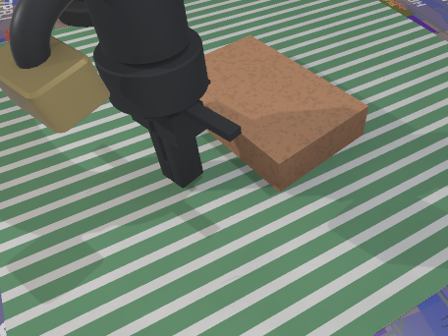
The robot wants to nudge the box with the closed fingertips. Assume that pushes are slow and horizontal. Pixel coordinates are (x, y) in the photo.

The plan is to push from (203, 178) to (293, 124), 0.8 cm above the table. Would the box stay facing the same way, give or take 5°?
No
